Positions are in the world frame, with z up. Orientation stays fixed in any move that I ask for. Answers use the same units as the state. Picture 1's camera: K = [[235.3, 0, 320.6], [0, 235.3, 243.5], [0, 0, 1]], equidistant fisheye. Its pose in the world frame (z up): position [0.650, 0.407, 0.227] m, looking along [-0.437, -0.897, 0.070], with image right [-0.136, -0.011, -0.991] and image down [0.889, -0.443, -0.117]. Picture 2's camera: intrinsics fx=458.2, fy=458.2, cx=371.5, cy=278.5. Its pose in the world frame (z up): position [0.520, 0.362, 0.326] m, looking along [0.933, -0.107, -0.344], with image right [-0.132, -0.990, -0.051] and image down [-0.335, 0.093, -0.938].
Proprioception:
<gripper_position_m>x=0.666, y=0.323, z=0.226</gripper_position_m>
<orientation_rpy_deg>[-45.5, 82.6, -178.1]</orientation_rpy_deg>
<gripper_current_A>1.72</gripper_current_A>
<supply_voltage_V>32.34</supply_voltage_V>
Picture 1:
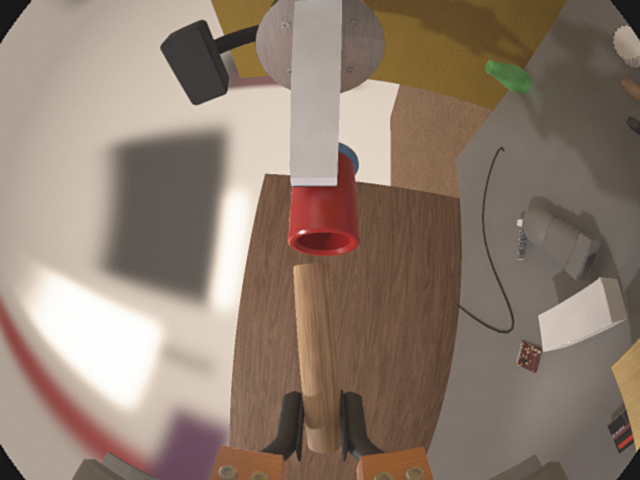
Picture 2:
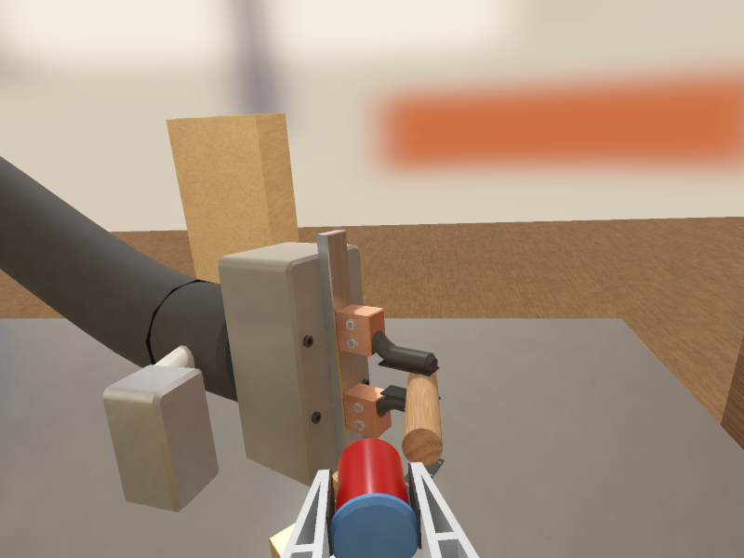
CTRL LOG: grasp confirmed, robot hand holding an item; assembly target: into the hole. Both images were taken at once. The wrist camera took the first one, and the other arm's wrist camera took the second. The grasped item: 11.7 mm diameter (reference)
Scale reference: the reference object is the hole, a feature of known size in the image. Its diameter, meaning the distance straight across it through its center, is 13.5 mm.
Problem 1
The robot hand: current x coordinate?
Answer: 0.666

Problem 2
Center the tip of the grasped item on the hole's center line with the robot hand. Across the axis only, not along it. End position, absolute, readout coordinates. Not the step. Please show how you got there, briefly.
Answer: Now at x=0.666, y=0.323, z=0.226
Move by x=0.001, y=0.015, z=-0.004
x: 0.666 + 0.001 = 0.667
y: 0.323 + 0.015 = 0.338
z: 0.226 - 0.004 = 0.222
Answer: x=0.667, y=0.338, z=0.222

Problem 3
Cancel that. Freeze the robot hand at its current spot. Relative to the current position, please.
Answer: x=0.000, y=0.000, z=0.000
